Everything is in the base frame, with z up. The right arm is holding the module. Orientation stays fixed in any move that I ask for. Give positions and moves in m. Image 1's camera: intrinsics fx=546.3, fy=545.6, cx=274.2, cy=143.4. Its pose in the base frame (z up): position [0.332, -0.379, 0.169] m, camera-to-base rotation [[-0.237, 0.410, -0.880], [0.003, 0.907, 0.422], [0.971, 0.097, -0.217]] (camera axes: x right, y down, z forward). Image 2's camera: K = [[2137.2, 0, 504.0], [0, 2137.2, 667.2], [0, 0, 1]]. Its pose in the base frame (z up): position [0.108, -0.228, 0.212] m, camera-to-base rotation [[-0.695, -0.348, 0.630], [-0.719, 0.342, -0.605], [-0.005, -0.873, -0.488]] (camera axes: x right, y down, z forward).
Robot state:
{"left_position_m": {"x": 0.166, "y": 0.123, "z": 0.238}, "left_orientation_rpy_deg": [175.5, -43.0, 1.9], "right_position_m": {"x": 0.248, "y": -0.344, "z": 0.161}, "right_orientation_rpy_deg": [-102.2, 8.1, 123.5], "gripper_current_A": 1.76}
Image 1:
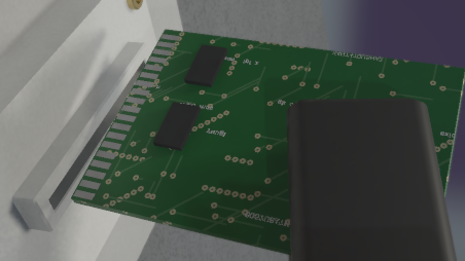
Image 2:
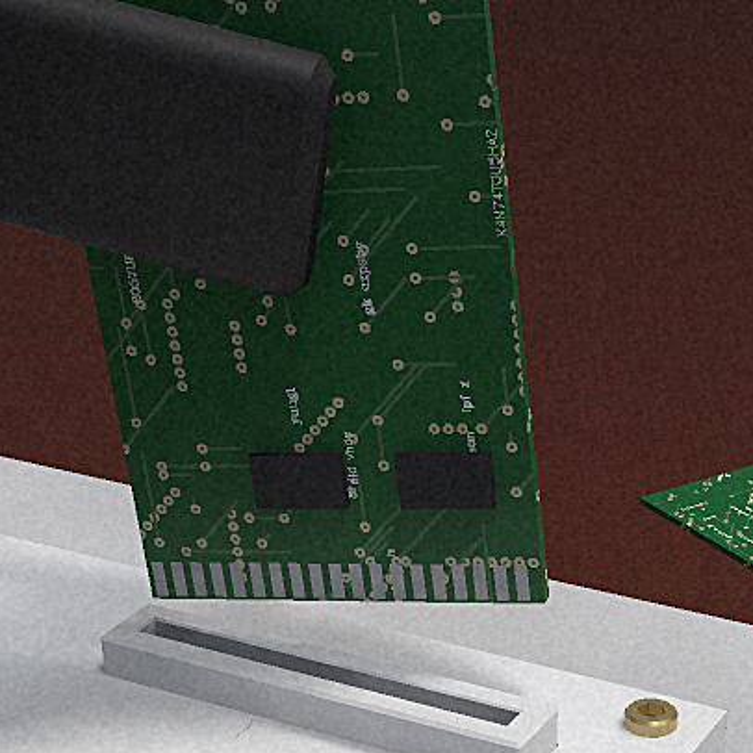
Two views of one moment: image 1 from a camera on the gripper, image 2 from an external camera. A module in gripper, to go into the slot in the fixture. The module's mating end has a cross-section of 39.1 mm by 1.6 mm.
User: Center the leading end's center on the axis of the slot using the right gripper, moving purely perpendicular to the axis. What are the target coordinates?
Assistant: {"x": 0.246, "y": -0.339, "z": 0.161}
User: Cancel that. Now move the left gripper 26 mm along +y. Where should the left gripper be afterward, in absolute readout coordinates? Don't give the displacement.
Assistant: {"x": 0.166, "y": 0.149, "z": 0.238}
